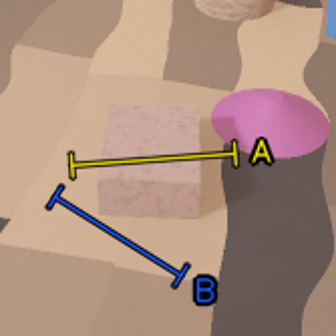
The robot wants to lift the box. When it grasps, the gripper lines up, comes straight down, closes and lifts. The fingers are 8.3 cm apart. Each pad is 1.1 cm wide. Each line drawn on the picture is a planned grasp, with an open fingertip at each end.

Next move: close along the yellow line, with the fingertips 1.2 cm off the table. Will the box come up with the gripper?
Yes.
